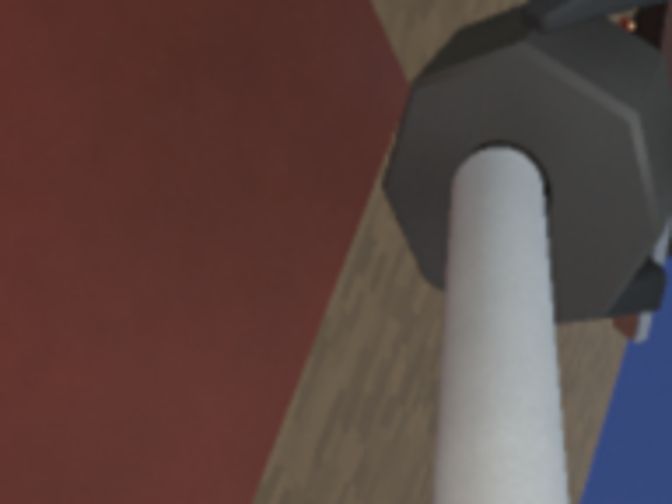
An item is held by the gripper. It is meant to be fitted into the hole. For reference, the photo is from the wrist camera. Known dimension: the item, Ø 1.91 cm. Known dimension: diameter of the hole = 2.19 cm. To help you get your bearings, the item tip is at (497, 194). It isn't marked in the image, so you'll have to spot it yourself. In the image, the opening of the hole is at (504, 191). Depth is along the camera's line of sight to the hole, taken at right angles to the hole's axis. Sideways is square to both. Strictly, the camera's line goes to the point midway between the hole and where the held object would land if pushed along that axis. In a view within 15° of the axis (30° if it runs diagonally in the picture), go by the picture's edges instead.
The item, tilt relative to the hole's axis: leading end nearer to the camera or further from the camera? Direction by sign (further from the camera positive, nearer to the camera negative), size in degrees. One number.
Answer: 9
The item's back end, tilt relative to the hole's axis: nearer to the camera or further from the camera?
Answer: nearer
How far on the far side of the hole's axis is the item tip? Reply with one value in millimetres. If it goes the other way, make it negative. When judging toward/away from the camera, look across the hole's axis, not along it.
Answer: -6
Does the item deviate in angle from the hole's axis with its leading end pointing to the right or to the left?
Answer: left
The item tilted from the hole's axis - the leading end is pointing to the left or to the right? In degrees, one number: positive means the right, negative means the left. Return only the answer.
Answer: -15
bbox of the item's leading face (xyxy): [451, 148, 542, 237]
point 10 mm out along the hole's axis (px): (491, 213)
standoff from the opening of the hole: 13 mm
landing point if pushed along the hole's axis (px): (514, 166)
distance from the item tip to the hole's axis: 6 mm
